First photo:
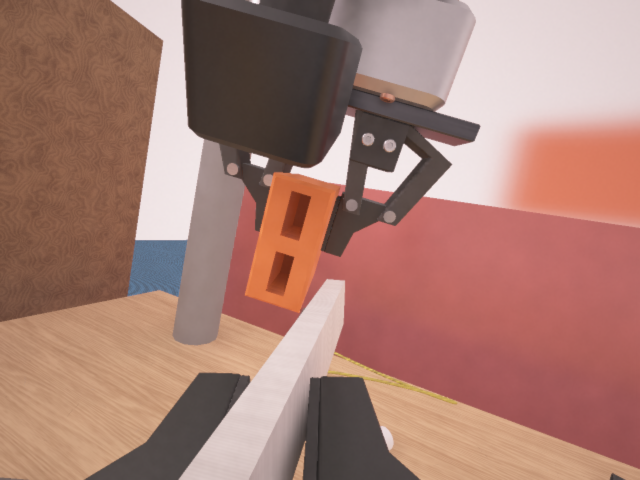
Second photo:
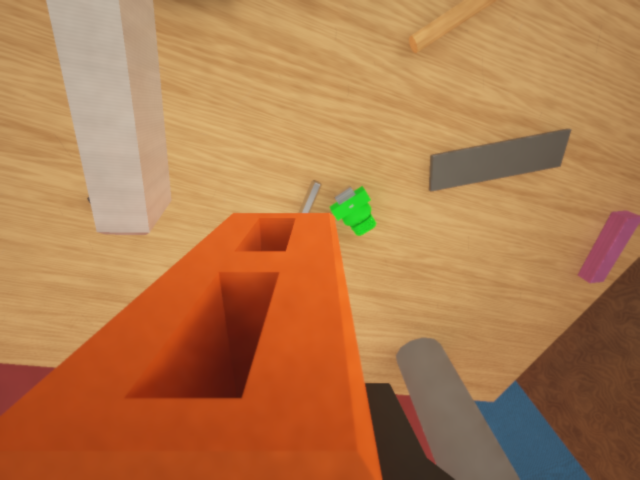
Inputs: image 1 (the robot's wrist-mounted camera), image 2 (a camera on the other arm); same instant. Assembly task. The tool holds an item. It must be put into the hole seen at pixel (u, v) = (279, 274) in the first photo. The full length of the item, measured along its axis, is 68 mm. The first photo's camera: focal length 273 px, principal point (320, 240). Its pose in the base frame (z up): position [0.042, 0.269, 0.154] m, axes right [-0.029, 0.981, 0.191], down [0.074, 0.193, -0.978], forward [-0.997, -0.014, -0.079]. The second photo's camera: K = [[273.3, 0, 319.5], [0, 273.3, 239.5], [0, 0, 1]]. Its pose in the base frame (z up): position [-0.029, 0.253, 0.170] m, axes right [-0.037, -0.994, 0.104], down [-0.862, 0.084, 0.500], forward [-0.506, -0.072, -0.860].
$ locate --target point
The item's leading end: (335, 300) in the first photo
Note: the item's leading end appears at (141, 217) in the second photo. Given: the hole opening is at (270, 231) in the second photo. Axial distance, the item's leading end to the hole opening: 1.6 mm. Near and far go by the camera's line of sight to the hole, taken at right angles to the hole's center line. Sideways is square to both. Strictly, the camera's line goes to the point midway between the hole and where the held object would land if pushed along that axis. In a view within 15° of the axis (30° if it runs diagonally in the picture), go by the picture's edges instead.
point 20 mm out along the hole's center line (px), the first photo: (260, 300)
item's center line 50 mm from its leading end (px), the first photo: (281, 413)
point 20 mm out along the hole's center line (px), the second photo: (259, 79)
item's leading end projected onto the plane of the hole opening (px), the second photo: (143, 227)
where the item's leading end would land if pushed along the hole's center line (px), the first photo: (335, 298)
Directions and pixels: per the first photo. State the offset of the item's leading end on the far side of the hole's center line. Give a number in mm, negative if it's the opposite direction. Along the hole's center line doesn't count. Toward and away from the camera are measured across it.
+0.5
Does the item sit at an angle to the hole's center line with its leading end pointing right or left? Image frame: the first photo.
right
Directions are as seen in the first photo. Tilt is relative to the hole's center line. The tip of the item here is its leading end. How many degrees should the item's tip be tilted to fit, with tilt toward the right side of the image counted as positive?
-8°
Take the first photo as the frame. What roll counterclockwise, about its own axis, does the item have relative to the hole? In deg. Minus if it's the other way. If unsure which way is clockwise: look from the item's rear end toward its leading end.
+16
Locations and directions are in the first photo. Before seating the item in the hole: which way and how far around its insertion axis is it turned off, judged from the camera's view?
counterclockwise 16°
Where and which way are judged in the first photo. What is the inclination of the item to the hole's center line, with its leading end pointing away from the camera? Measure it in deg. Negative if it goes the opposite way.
+3
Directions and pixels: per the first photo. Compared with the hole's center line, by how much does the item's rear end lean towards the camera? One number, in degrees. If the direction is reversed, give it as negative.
+3
